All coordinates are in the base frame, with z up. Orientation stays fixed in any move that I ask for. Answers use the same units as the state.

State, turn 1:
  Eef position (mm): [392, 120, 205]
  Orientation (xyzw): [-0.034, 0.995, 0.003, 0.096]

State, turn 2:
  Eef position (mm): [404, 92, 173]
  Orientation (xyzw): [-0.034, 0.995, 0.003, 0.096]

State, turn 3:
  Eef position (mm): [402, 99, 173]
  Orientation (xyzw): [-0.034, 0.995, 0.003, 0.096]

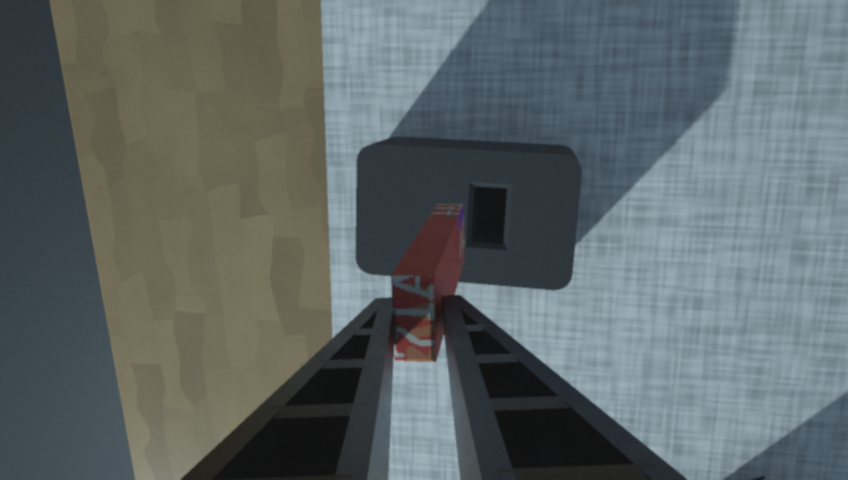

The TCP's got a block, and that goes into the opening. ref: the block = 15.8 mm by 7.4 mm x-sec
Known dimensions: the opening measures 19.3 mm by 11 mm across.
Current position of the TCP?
[402, 99, 173]

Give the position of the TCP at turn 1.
[392, 120, 205]
